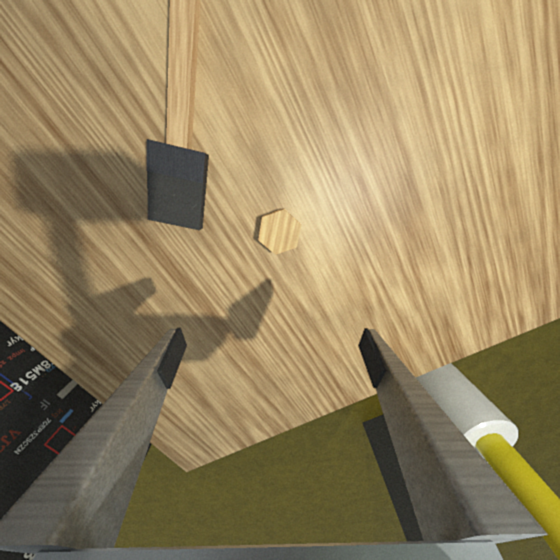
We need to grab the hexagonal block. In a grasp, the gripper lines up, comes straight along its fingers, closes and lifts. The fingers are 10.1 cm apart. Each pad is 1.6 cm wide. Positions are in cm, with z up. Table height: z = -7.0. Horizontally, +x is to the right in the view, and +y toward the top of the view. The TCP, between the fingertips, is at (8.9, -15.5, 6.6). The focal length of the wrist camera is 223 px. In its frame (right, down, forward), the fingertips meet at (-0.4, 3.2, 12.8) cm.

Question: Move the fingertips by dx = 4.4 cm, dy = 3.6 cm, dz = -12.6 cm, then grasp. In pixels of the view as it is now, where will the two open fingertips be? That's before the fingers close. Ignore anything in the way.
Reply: (267, 233) and (363, 234)

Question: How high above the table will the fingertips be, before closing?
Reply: 1.1 cm

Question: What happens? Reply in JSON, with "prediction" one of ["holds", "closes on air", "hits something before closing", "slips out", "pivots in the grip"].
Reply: {"prediction": "hits something before closing"}

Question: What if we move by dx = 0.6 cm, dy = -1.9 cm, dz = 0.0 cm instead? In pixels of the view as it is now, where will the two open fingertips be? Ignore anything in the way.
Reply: (198, 362) and (365, 362)

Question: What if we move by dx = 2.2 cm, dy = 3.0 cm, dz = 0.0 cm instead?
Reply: (217, 287) and (408, 289)

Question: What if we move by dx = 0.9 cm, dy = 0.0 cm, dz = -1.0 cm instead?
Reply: (205, 326) and (368, 326)

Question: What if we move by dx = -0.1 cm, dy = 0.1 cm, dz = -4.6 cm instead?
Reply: (206, 299) and (338, 299)

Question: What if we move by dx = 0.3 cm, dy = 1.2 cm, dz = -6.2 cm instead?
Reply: (214, 277) and (338, 279)

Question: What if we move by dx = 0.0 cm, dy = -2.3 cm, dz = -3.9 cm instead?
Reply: (208, 330) and (338, 331)

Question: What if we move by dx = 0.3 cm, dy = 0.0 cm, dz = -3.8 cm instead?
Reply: (208, 304) and (346, 305)

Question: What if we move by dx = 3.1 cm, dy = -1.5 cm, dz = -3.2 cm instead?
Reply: (246, 326) and (383, 326)
